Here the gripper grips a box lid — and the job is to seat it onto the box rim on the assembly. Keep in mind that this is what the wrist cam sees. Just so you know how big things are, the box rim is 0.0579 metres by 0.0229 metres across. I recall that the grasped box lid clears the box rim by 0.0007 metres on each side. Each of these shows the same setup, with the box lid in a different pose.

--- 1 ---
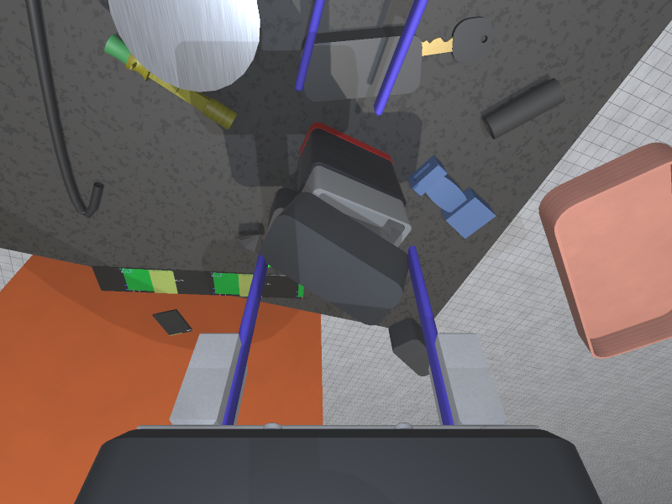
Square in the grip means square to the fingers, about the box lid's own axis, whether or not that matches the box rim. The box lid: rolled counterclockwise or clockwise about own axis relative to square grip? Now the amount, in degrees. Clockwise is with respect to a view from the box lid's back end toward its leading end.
clockwise, 28°

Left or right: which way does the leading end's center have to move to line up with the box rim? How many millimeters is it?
right, 7.4 mm

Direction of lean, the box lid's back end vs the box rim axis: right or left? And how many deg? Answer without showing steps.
left, 17°

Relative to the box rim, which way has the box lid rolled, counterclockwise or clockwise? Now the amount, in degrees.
clockwise, 1°

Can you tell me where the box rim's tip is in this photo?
(356, 223)

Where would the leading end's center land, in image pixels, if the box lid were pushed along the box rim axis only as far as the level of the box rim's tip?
(342, 225)

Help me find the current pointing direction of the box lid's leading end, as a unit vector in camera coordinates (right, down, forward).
[0.27, -0.49, 0.83]

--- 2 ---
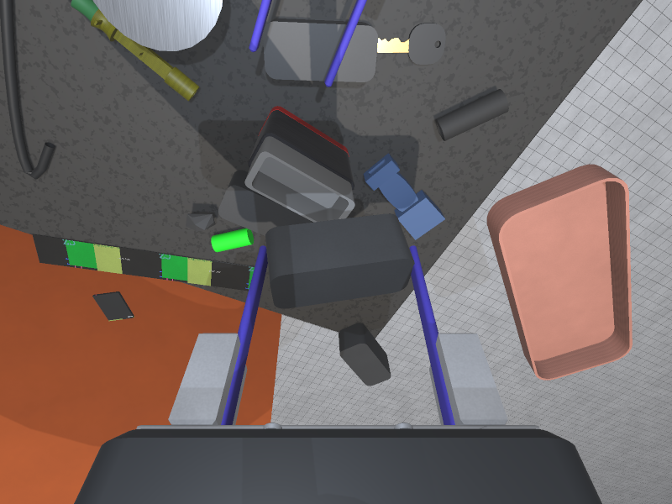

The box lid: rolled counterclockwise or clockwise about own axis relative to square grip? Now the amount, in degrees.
clockwise, 2°

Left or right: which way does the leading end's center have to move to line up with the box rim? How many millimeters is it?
left, 16.1 mm

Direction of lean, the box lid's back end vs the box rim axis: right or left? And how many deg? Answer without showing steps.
right, 9°

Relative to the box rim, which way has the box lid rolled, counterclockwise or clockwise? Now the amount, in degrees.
counterclockwise, 33°

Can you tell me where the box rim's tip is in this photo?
(301, 194)

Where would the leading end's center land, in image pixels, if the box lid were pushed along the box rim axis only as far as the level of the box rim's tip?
(330, 210)

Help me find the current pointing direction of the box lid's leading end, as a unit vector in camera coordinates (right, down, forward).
[-0.19, -0.79, 0.58]

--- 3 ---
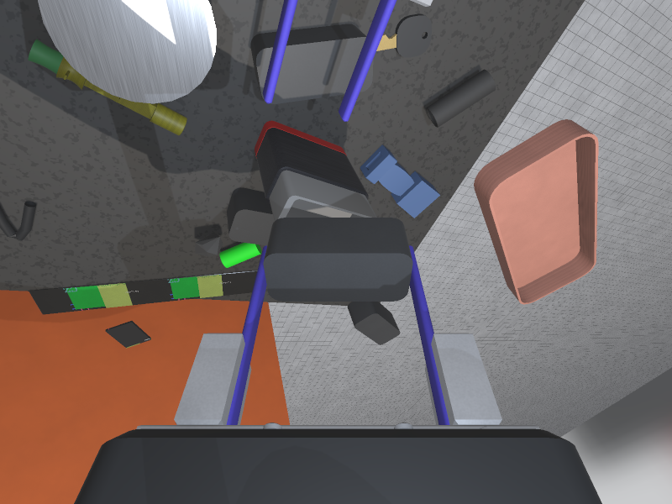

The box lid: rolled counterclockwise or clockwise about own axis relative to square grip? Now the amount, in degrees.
0°

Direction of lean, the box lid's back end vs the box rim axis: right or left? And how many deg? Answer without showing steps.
left, 13°

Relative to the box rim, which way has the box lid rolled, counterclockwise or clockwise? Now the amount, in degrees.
counterclockwise, 28°

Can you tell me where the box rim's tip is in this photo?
(329, 223)

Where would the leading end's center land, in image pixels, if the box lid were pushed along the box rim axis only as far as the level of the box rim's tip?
(326, 213)

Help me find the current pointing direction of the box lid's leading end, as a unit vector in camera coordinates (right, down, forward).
[0.00, -0.63, 0.78]

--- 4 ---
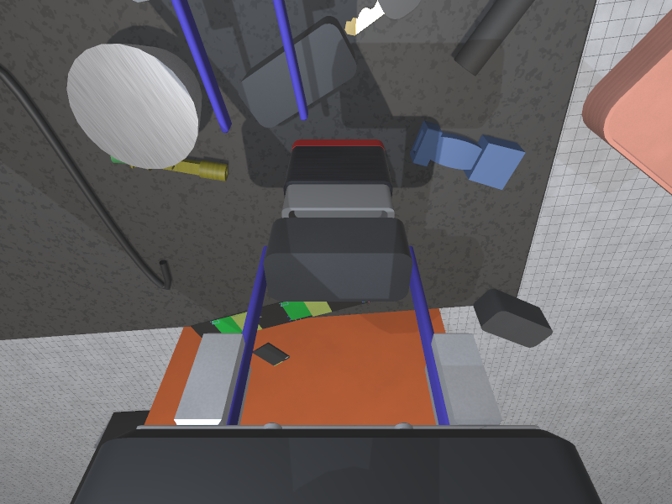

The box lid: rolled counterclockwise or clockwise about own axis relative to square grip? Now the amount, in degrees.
0°

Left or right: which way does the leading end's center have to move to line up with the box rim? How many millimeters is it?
0.0 mm

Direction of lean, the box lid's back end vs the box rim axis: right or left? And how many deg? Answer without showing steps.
0°

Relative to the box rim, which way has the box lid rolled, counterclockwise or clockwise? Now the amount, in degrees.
0°

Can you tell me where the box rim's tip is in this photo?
(338, 226)

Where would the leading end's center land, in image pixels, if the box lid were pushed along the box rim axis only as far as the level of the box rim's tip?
(338, 226)

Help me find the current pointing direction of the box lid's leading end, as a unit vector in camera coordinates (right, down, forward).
[0.00, -0.63, 0.78]
